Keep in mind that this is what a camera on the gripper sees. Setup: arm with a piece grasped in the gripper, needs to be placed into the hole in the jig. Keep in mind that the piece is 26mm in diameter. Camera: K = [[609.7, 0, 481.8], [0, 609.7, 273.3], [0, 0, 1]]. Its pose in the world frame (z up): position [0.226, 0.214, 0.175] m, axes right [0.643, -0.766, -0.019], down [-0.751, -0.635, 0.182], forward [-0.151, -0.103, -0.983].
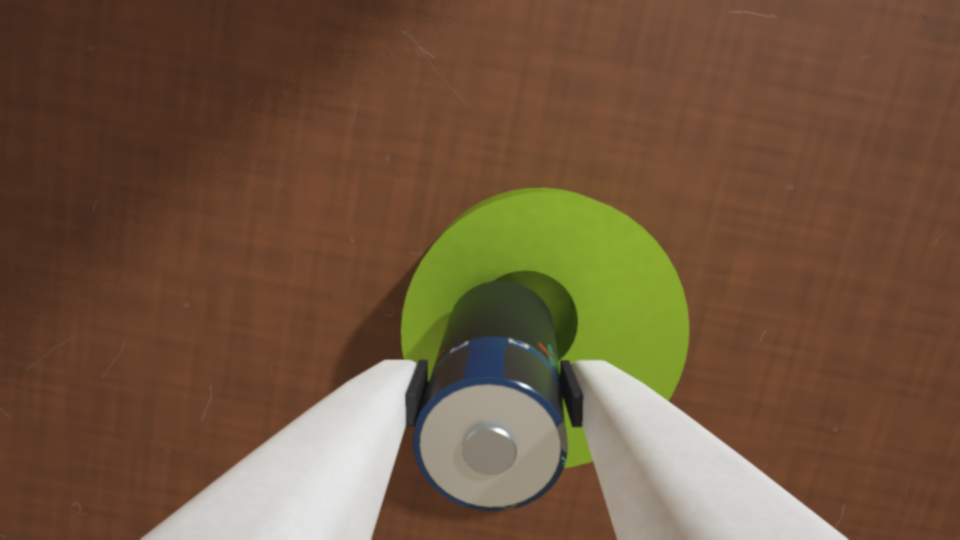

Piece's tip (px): (500, 330)
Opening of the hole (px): (524, 322)
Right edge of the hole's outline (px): (577, 316)
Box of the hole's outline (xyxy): [471, 270, 577, 373]
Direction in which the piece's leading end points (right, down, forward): [0.07, -0.30, 0.95]
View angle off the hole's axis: 15°
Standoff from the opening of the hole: 5.7 mm
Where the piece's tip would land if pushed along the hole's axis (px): (500, 324)
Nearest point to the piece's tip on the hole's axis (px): (525, 328)

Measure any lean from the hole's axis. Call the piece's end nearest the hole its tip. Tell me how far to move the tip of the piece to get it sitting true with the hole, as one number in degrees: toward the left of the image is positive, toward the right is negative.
4°

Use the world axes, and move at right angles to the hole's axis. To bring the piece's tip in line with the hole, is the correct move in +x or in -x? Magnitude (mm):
4.3 mm +x

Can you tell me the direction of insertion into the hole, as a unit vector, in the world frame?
[0.00, 0.00, -1.00]

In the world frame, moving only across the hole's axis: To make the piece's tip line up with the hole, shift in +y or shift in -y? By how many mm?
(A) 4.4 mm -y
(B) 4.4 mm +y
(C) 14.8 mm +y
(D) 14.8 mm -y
A

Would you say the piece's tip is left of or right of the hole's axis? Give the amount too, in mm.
6.1 mm left

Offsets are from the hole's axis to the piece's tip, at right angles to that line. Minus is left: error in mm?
-6.1 mm

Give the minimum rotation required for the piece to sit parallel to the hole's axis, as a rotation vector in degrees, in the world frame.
[-3, 7, 0]

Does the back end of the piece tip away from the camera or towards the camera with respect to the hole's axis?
Away
